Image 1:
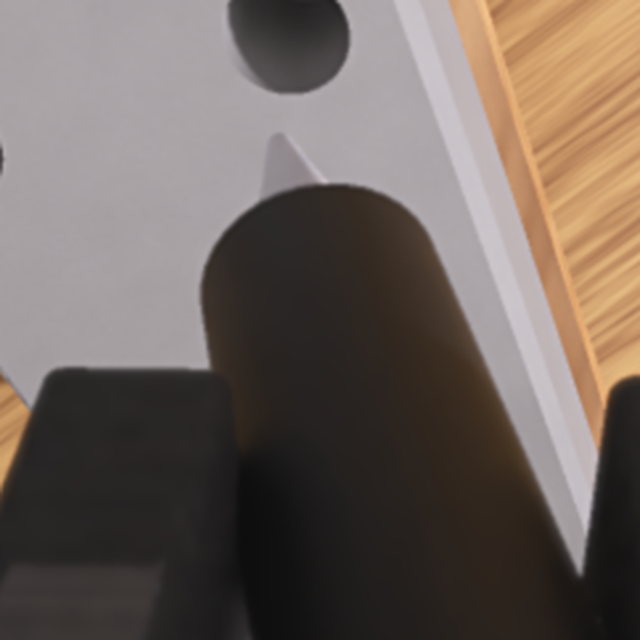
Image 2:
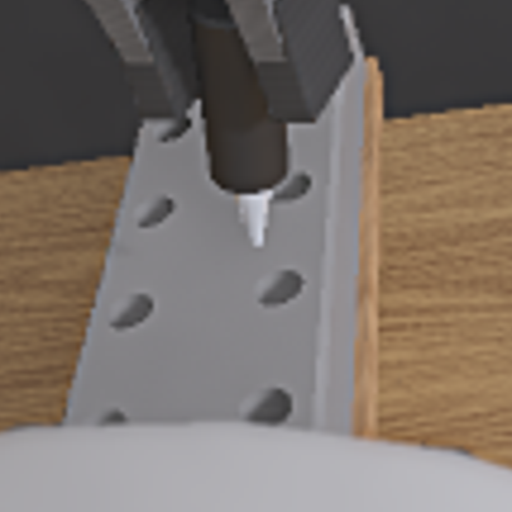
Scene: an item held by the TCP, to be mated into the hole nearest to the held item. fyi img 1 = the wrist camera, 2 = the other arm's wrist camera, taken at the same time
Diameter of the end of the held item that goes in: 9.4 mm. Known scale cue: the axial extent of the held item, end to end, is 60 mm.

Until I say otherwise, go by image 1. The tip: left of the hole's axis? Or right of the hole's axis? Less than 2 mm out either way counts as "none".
none
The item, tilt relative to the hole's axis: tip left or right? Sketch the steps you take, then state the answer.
Tip at (279, 143)
30 mm back along its center line: (347, 378)
If it were straight, that would be at (231, 399)
The difference has a component of 108.8 px right
At about 16.91 px/mm, that's 108.8 / 16.91 = 6.4 mm
Its back end leans asin(6.4 / 30) = 12° that way, so its tip points left
=> left
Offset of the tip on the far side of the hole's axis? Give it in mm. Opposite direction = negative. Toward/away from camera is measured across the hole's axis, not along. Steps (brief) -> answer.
Image 1: tip at (279, 143), hole at (286, 35)
Image 2: tip at (256, 243), hole at (278, 287)
Let g be the gap along the axis, d the offset away from image 1's camera, and s the offset to the right in image 1
s ≈ 1.2 mm
In image 1 it looks 8.0 mm out along the axis: 0.43 g + 0.9 d - 0.01 s = 8.0
In image 2 it looks 10.1 mm out along the axis: 0.76 g - 0.4 d - 0.51 s = 10.1
Solving: g = 15.0 mm, d = 1.7 mm
=> 1.7
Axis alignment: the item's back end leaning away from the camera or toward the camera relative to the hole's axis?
toward
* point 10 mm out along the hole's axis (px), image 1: (274, 90)
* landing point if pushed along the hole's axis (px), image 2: (277, 294)
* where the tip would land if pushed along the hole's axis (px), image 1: (295, 57)
